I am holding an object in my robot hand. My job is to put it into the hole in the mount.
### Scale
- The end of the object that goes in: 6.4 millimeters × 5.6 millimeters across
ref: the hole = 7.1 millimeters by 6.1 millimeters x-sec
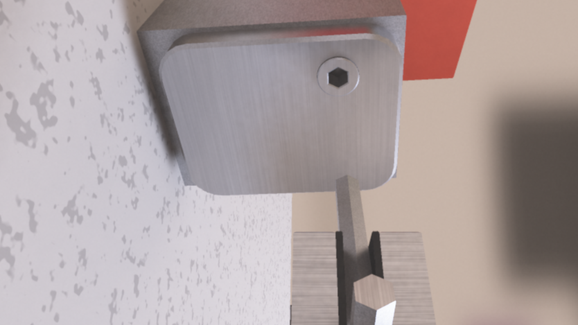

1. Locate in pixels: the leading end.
[346, 184]

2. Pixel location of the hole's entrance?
[338, 78]

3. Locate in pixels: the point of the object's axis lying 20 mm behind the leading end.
[352, 241]

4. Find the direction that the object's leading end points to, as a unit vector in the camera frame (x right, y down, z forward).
[0.00, -0.58, 0.81]

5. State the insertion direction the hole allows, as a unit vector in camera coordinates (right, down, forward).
[0.02, -0.62, 0.78]

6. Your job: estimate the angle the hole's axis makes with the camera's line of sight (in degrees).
26

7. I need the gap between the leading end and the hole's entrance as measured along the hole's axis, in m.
0.045

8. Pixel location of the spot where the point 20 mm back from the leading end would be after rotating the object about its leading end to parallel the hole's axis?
[350, 244]

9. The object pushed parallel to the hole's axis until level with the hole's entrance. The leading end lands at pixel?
[341, 96]

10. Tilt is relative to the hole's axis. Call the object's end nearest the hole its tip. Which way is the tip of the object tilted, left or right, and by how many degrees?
Left, 2 degrees

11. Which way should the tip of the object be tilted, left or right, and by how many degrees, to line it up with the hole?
Right, 2 degrees

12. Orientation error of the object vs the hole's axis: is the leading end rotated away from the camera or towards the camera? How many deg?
2 degrees away

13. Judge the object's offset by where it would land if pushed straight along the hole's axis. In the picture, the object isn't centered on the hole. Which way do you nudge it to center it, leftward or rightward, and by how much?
Leftward, 1 mm

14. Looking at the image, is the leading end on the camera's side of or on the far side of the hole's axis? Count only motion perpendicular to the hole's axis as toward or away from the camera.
far side

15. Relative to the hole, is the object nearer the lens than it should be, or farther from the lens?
Farther
